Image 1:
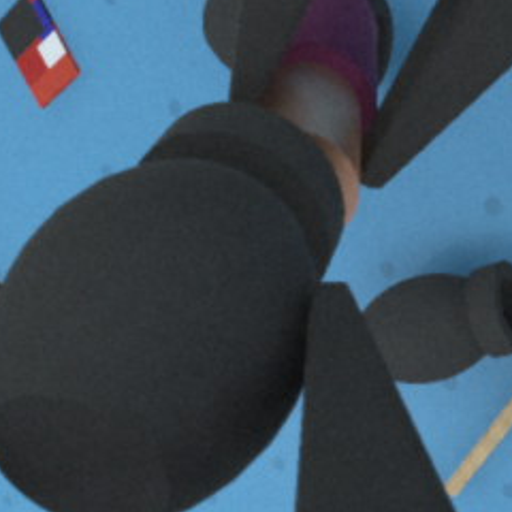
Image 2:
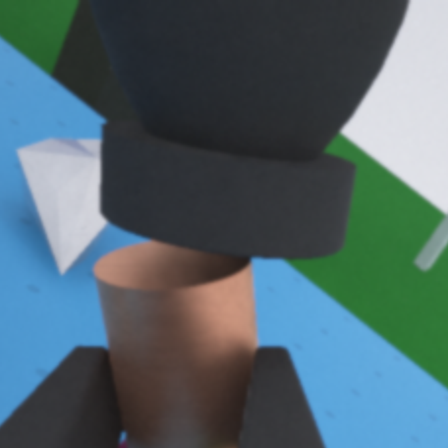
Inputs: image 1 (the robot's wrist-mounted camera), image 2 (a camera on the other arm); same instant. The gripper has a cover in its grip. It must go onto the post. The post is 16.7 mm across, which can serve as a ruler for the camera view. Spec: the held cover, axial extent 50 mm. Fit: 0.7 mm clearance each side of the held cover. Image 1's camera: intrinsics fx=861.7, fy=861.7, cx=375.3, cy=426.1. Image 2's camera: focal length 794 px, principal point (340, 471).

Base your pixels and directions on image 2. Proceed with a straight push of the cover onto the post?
No. Swing the cover's rear end 11° left and 4° toward the camera, pivoting on its leading end. Move the cover 5.8 mm left and 1.7 mm toward the camera. Then push it straight on.

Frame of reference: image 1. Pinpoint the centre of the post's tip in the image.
(296, 190)

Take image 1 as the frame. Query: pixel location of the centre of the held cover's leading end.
(248, 199)

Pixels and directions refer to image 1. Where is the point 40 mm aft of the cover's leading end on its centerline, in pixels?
(123, 396)

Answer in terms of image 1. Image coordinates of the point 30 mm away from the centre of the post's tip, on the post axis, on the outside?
(278, 323)

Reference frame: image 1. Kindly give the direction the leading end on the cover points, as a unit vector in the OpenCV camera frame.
[0.20, -0.67, 0.71]

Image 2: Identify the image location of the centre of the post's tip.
(173, 261)

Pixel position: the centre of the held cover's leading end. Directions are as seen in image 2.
(224, 227)

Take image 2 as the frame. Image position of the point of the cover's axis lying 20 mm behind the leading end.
(244, 18)

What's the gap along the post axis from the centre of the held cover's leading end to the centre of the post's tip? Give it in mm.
2.8 mm

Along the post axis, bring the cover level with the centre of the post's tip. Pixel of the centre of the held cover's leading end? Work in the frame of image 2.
(227, 253)

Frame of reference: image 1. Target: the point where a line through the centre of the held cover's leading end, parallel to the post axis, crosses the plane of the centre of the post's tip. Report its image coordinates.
(250, 188)
